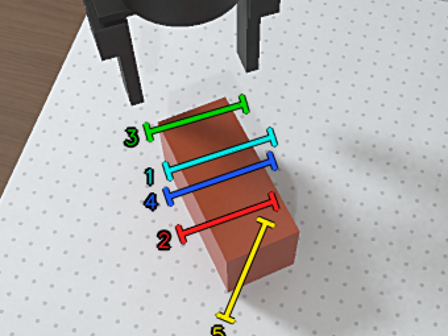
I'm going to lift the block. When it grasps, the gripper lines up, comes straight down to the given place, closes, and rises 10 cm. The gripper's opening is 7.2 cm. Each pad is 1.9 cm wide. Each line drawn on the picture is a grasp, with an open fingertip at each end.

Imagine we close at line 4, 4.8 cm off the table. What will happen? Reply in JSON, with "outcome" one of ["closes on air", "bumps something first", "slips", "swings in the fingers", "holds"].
{"outcome": "holds"}
